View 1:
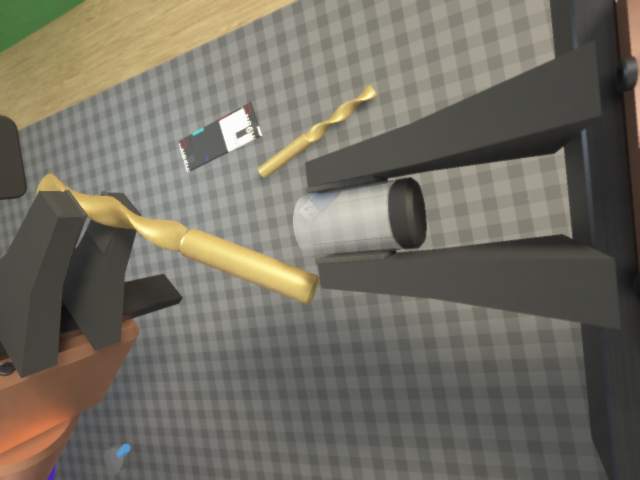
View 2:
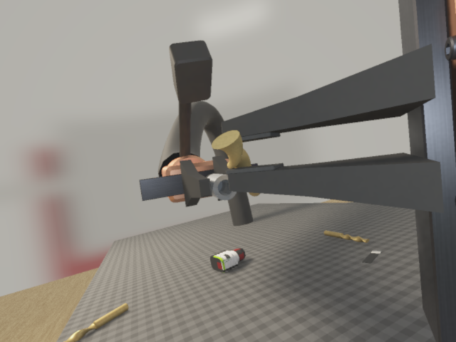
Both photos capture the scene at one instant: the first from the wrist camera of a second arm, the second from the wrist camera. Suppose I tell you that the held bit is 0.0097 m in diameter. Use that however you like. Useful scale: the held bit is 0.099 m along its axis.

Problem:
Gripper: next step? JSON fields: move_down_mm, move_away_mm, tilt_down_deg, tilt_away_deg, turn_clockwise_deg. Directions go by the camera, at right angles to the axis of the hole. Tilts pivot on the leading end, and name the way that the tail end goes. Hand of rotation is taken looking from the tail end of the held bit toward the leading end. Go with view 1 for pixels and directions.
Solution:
{"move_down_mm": -19.6, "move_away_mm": -6.9, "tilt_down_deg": 25, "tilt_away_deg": 23, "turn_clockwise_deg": 0}
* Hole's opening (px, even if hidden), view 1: (310, 226)
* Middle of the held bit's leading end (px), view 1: (315, 291)
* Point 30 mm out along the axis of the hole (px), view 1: (232, 236)
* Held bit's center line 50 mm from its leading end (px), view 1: (172, 236)
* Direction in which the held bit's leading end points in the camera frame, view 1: [0.93, 0.35, -0.10]
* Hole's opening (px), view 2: (225, 187)
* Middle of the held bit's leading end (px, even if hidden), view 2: (254, 189)
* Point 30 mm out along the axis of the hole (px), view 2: (241, 191)
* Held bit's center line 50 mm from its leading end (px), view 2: (245, 174)
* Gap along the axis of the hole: 3.8 mm
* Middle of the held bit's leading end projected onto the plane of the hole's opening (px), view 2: (252, 189)
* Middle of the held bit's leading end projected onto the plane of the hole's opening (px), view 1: (325, 290)
